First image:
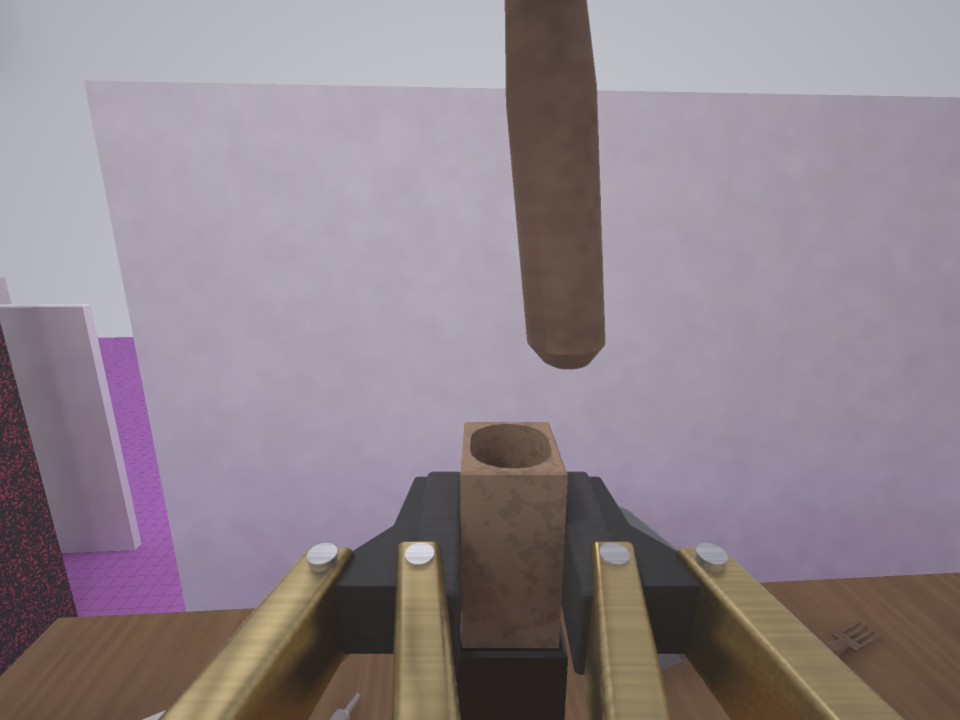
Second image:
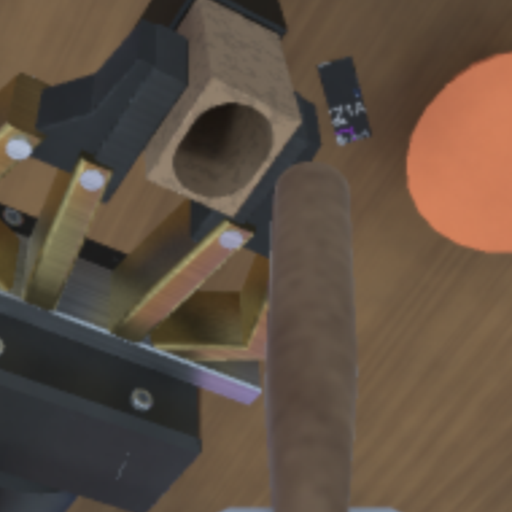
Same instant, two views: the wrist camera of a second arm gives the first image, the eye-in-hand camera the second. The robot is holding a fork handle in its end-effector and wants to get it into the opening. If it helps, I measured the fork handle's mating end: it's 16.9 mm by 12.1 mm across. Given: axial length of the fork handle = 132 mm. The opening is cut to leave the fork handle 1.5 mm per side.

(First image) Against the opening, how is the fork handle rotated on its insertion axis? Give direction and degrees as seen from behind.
Anticlockwise 27.2°

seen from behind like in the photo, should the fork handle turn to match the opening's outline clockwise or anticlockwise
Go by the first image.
clockwise

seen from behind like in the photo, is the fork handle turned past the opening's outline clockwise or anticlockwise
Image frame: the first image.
anticlockwise

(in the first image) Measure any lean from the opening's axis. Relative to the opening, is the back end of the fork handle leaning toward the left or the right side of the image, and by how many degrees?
Toward the left side, 6.0 degrees

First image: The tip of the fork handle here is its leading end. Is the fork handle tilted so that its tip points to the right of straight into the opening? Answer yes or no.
yes

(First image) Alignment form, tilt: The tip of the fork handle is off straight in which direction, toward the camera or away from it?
The tip is off straight by 5.2° away from the camera.

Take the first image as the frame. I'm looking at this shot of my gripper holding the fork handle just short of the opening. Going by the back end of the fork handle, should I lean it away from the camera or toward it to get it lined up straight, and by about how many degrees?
Away from the camera, 5.2°

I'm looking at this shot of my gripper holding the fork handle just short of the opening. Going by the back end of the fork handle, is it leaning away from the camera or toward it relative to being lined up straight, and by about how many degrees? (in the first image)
Toward the camera, 5.2°

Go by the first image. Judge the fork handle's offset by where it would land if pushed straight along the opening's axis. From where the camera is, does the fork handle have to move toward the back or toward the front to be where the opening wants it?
front

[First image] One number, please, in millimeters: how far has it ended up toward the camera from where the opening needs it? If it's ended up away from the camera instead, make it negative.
-8.4 mm

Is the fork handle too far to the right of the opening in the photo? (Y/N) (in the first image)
Y

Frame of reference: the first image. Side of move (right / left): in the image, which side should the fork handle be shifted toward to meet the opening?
Left

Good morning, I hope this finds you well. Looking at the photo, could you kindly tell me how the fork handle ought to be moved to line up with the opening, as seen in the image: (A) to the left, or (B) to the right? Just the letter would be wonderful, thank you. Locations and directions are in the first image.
A
